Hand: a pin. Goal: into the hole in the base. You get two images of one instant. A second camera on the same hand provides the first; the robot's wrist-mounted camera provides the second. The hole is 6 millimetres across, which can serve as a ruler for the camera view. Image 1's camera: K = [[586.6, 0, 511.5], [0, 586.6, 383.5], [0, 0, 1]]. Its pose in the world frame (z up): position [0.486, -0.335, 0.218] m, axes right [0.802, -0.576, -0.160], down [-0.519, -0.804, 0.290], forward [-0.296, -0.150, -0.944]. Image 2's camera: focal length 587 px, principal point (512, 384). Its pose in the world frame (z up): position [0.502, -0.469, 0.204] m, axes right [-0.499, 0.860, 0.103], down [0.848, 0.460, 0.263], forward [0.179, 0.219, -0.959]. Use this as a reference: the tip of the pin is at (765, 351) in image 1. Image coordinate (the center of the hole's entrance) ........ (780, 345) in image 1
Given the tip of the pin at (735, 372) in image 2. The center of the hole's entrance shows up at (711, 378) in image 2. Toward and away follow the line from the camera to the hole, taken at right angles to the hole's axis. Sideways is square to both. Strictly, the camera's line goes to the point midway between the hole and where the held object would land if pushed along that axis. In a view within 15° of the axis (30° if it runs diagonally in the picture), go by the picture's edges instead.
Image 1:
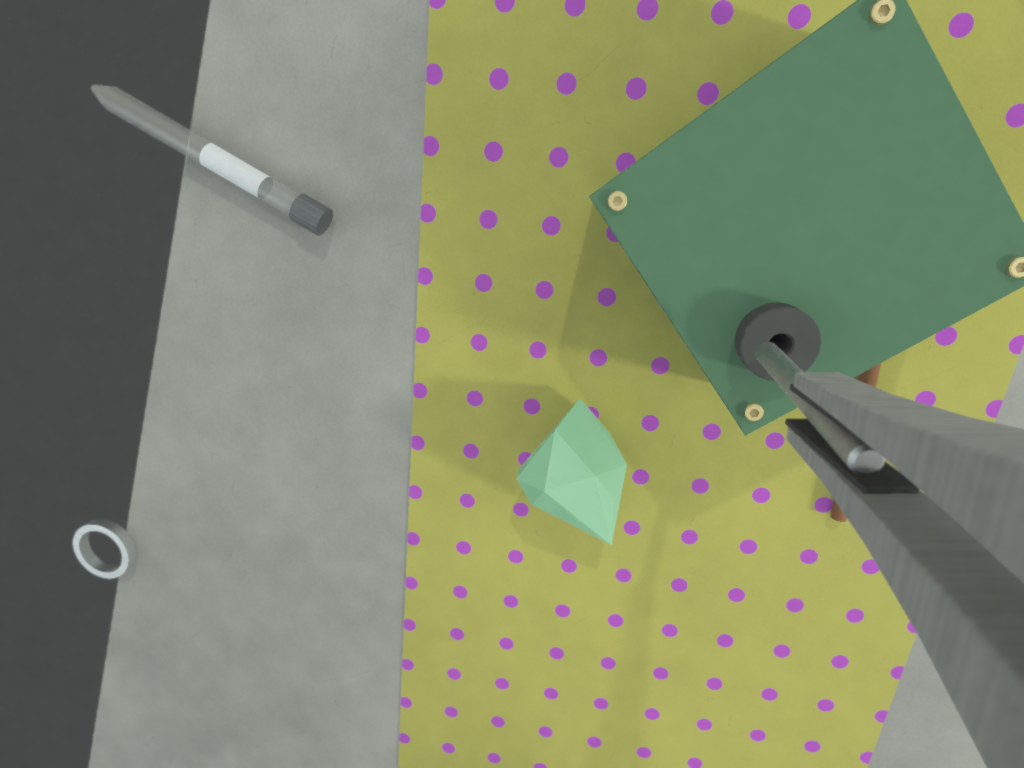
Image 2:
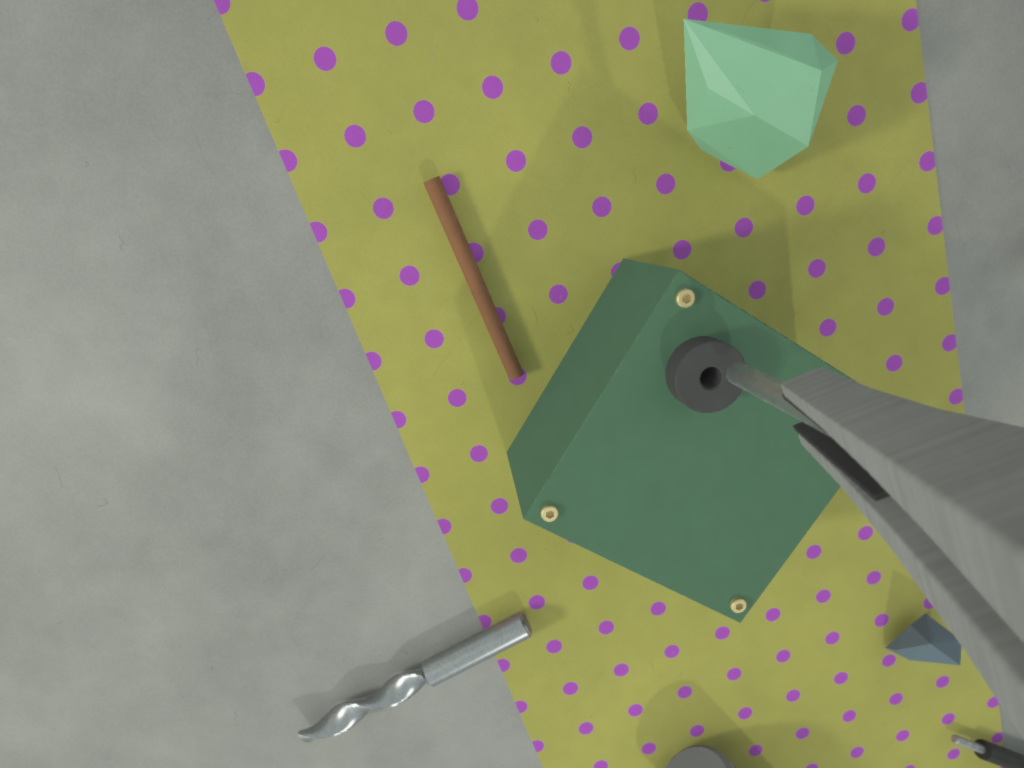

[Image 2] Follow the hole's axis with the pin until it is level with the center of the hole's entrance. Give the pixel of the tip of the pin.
(726, 368)
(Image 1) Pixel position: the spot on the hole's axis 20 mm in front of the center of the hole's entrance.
(804, 365)
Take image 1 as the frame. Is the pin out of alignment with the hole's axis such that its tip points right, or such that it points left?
Left
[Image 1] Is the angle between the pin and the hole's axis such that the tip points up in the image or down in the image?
Up
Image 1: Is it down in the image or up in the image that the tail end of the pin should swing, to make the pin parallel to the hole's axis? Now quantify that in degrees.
Up, 3 degrees
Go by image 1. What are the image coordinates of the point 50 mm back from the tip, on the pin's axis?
(844, 436)
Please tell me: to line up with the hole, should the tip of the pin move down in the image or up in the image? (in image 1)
Up
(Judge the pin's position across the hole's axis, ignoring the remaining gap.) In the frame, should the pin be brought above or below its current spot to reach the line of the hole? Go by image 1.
Above
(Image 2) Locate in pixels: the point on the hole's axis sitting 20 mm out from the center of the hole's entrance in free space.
(748, 399)
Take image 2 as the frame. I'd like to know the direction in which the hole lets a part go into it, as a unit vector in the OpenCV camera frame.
[-0.10, -0.26, 0.96]
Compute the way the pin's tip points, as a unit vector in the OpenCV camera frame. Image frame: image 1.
[0.13, -0.35, 0.93]
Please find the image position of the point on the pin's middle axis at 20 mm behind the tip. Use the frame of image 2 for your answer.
(772, 391)
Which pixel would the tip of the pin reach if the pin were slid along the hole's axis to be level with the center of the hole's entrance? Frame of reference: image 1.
(761, 347)
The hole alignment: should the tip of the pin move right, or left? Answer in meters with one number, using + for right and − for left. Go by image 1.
0.0047
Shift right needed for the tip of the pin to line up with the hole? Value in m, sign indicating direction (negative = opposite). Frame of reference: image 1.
0.0047
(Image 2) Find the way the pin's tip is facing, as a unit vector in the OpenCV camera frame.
[-0.05, -0.23, 0.97]
